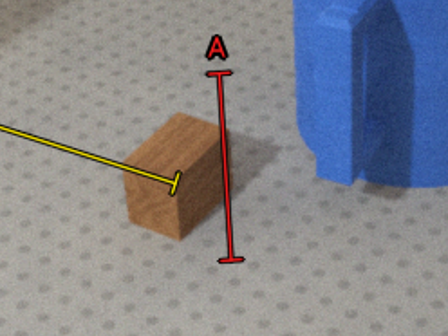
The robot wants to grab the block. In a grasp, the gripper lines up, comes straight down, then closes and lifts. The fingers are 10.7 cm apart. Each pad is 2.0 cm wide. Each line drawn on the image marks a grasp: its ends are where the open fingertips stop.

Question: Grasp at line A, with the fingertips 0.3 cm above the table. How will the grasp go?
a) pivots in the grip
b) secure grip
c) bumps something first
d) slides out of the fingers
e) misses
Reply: d
